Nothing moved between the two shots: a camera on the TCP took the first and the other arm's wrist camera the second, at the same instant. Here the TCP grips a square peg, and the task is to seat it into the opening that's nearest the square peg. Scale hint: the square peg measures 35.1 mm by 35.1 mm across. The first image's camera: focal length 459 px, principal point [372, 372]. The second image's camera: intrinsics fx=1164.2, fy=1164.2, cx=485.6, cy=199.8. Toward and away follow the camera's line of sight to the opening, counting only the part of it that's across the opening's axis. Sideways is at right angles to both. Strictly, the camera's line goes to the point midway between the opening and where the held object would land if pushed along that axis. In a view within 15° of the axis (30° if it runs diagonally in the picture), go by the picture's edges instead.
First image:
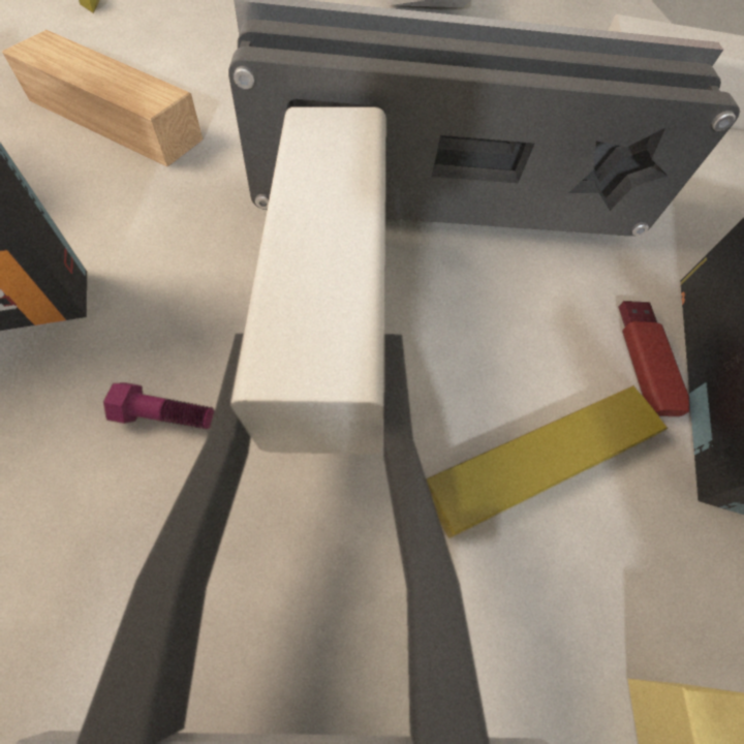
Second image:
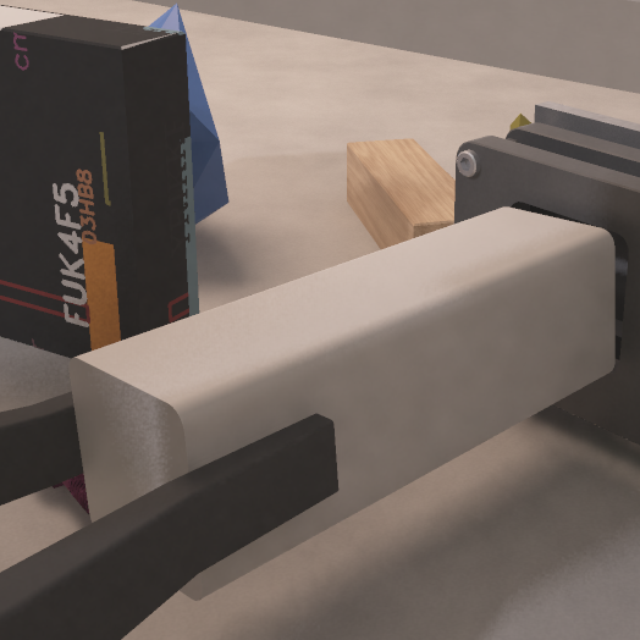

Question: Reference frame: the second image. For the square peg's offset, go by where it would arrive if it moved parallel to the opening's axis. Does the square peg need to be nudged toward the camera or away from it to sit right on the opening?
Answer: Away from it
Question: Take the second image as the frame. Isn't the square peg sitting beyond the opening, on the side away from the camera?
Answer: No
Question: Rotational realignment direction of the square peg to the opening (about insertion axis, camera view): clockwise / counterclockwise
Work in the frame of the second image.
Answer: clockwise
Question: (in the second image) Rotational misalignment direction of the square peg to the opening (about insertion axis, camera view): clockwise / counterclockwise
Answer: counterclockwise
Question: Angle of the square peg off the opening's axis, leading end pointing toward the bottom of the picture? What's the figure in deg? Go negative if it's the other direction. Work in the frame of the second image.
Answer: 0
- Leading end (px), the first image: [338, 153]
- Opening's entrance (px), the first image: [336, 148]
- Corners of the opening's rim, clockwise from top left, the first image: [285, 97], [387, 106], [378, 190], [292, 184]
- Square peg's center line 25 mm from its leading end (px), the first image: [334, 199]
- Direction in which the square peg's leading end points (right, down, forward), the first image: [0.02, -0.87, 0.49]
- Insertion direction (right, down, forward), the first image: [0.01, -0.87, 0.49]
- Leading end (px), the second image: [554, 288]
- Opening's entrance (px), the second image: [563, 286]
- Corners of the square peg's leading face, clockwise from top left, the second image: [496, 204], [614, 231], [615, 377], [500, 339]
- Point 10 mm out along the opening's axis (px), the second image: [536, 298]
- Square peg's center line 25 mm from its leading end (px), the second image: [482, 320]
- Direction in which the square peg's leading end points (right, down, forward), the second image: [0.67, -0.23, 0.70]
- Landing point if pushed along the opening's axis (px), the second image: [566, 283]
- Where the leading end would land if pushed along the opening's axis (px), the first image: [338, 145]
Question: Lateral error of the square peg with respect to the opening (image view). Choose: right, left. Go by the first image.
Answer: Right
